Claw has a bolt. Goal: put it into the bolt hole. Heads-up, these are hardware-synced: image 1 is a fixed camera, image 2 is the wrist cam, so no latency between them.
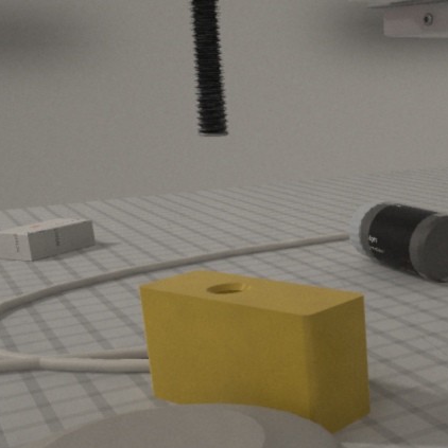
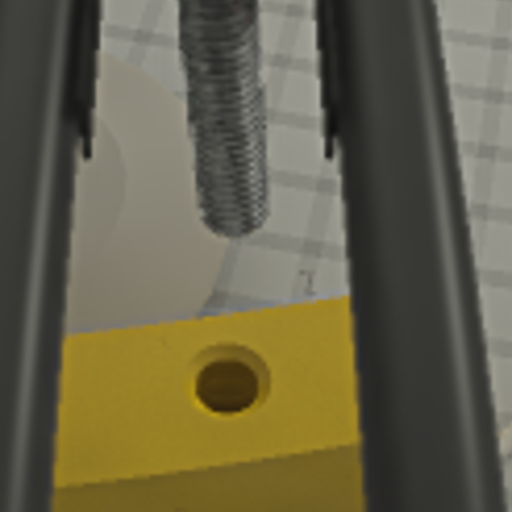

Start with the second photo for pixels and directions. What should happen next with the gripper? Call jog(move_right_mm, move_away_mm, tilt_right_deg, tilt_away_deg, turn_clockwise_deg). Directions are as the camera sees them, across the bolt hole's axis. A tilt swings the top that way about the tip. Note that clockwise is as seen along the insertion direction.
jog(-0.5, 0.6, 3, 0, 0)
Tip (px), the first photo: x=213, y=135
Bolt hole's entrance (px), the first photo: x=228, y=288
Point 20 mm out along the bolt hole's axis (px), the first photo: x=222, y=229
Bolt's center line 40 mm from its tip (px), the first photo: x=204, y=2
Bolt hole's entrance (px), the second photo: x=227, y=380
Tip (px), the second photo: x=234, y=210
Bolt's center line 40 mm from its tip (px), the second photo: x=218, y=15
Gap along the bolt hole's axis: 50.8 mm
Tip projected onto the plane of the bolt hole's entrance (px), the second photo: x=229, y=383
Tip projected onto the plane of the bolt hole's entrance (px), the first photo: x=229, y=287
